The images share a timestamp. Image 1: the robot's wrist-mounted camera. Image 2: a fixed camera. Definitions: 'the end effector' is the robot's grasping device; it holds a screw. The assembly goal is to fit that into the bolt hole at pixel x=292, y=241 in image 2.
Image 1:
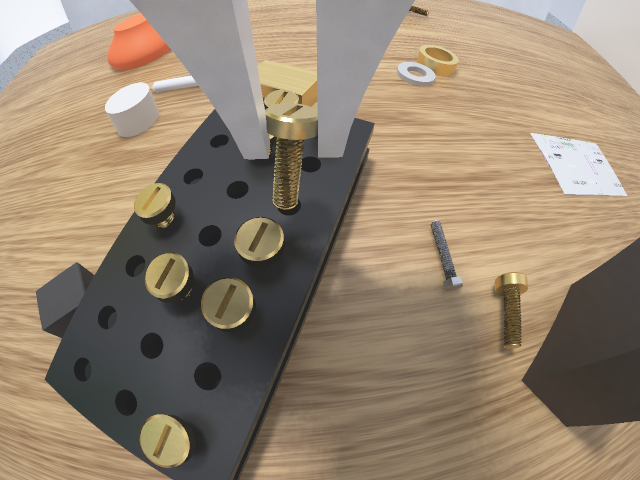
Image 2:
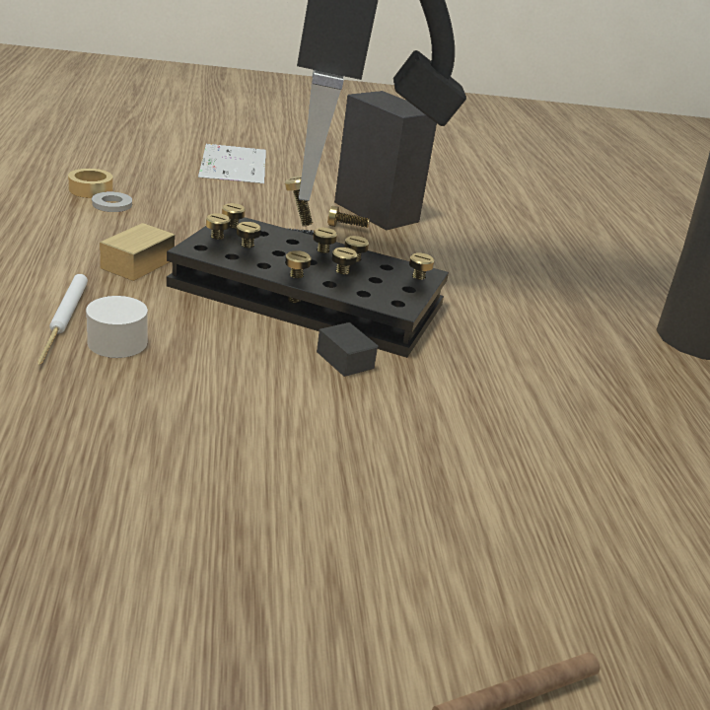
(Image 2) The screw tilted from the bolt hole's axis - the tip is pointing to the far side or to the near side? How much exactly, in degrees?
7° to the near side
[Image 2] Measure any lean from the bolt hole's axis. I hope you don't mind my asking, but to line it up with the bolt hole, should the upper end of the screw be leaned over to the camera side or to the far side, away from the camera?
Camera side
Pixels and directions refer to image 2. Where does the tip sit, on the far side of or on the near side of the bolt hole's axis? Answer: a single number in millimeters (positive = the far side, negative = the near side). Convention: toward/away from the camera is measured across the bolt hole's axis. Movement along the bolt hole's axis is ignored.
-0.2
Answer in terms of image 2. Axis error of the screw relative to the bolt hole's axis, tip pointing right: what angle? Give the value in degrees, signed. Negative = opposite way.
20
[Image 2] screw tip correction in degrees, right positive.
-20
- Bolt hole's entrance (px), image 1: (289, 205)
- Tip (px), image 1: (284, 202)
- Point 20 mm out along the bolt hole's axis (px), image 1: (285, 169)
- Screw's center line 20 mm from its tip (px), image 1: (289, 145)
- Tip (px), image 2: (307, 224)
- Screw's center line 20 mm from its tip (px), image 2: (299, 194)
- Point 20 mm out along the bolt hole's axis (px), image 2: (295, 213)
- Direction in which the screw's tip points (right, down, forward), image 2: [0.22, 0.89, 0.40]
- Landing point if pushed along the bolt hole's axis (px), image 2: (305, 243)
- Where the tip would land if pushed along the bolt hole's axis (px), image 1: (287, 225)
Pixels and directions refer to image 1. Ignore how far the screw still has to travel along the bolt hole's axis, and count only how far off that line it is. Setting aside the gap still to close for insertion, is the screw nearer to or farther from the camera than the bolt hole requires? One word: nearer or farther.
nearer
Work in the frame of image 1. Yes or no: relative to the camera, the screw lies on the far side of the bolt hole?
No
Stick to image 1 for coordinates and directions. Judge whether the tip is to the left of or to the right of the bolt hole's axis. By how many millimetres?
1.3 mm left
